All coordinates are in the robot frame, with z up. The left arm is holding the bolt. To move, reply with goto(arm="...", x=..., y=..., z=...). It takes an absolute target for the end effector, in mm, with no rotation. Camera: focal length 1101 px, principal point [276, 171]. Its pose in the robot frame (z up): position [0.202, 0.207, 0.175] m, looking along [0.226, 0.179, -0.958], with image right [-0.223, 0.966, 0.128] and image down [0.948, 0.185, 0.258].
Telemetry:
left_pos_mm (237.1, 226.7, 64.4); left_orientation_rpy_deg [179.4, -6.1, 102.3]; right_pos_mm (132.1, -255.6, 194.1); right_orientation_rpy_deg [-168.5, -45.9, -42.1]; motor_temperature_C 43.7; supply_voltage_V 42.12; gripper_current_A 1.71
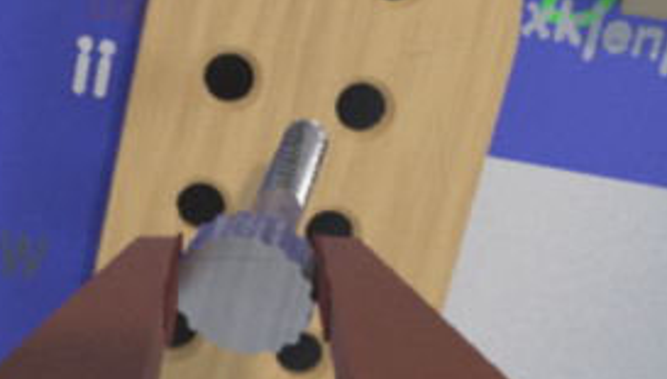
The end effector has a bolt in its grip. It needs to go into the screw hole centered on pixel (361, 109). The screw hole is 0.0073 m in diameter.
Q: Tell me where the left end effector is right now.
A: (237.1, 226.7, 64.4)
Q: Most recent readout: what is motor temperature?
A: 43.7 C
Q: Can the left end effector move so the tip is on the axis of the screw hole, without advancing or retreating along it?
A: goto(arm="left", x=234.3, y=234.7, z=65.3)
